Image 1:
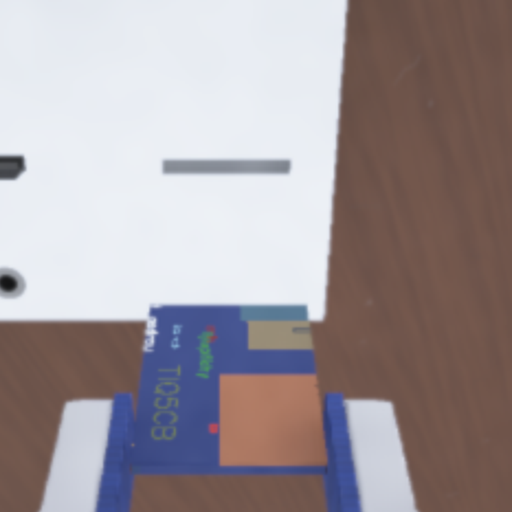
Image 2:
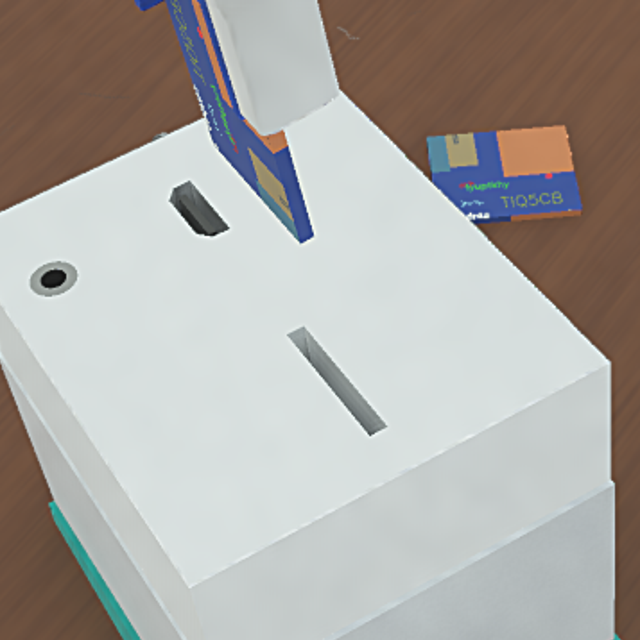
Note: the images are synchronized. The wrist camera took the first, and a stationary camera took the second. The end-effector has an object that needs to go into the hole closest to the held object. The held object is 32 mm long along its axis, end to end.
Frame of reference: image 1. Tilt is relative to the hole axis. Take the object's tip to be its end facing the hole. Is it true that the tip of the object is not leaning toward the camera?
No
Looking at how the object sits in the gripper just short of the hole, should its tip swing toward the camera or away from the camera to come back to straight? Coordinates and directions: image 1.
Its tip should swing 5° away from the camera.
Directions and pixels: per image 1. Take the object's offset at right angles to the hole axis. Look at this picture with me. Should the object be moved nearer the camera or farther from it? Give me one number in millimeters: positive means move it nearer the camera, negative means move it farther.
+5.6 mm
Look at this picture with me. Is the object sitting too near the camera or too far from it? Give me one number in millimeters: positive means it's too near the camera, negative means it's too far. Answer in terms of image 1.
-5.6 mm
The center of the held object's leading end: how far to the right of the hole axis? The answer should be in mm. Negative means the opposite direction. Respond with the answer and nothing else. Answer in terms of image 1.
0.3
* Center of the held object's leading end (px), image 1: (228, 308)
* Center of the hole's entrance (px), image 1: (226, 167)
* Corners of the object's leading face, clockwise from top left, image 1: (150, 303), (307, 303), (306, 314), (150, 314)
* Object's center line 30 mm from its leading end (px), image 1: (228, 457)
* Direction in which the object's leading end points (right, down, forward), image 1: [0.00, -0.59, 0.81]
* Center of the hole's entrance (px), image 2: (335, 379)
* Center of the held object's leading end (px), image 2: (262, 190)
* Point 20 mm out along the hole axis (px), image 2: (319, 285)
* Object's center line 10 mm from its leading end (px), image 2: (245, 134)
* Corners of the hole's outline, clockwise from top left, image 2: (286, 334), (303, 325), (387, 426), (369, 436)
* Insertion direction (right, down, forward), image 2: [0.12, 0.64, 0.76]
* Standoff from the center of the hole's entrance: 41.5 mm
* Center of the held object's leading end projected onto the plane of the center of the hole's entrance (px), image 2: (304, 397)
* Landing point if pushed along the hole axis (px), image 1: (227, 193)
